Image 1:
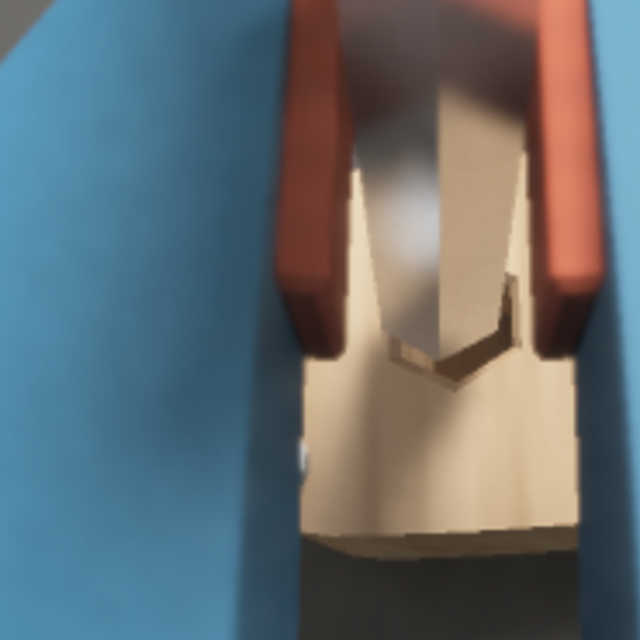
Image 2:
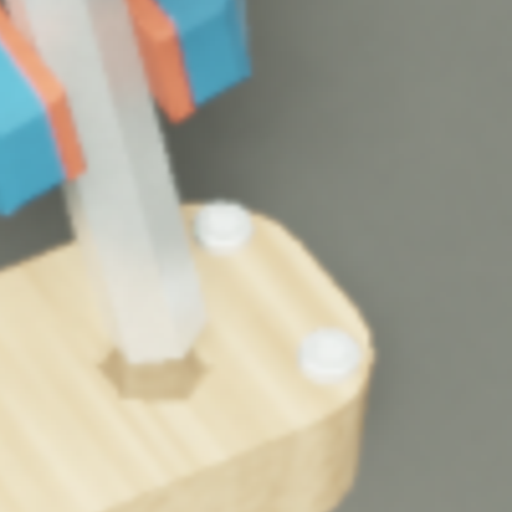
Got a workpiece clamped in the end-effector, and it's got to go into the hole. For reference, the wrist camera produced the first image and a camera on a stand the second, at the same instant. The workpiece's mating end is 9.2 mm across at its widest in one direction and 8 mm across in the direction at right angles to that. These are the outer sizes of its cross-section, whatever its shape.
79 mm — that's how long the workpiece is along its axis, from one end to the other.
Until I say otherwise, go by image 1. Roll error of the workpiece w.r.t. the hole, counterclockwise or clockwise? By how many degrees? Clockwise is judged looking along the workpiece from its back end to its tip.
clockwise, 1°
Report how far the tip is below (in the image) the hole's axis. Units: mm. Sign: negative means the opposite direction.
0.0
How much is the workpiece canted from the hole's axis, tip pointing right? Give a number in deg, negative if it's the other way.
-13
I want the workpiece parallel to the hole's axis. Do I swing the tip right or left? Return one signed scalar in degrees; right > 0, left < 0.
+13
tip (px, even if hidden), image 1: [439, 302]
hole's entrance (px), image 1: [453, 318]
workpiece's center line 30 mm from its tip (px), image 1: [439, 109]
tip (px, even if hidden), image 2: [157, 327]
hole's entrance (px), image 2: [154, 360]
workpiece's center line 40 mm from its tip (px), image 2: [73, 27]
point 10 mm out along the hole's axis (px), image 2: [158, 281]
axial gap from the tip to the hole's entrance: 4.1 mm
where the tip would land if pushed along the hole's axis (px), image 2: [155, 359]
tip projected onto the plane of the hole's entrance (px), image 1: [452, 319]
